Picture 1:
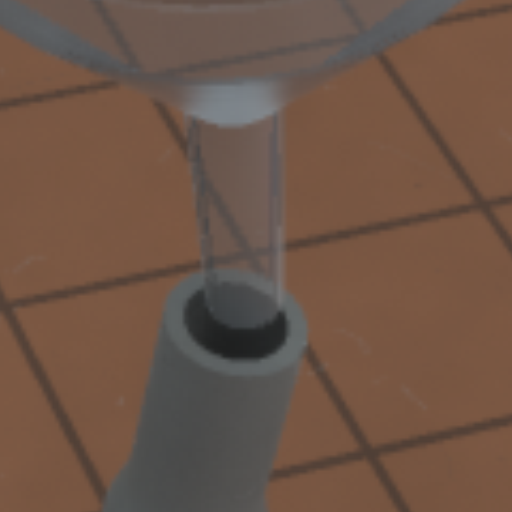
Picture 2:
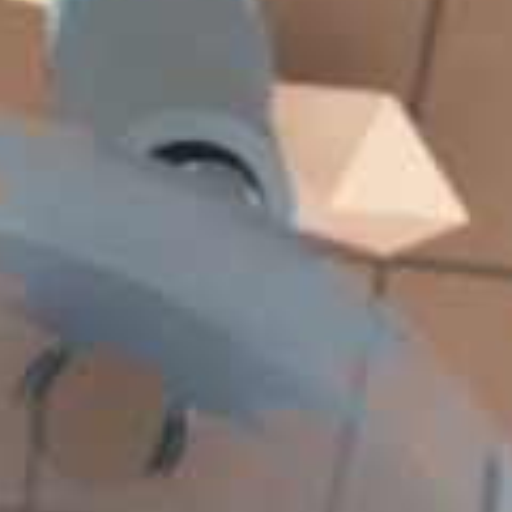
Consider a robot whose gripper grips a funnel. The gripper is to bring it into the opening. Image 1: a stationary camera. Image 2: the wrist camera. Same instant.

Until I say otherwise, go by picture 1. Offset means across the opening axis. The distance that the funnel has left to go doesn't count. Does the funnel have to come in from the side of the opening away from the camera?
Yes
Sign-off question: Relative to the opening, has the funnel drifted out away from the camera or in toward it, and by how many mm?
Out away from the camera, 1 mm
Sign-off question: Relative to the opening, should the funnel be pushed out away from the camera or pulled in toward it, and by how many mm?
In toward the camera, 1 mm
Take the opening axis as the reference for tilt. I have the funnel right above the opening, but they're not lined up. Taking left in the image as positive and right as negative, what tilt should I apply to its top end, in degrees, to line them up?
-10°
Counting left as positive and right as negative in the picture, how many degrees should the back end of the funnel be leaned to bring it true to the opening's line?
-10°
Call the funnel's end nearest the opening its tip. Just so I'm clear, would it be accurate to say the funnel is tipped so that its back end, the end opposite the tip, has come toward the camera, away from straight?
Yes
